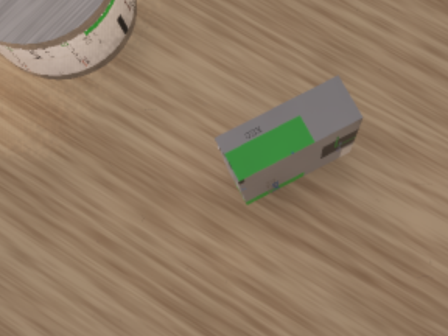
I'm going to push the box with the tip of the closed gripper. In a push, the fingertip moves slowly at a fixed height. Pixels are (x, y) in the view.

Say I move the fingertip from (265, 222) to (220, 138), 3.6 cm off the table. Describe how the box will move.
It slides, and turns clockwise by about 40° (seen from above).
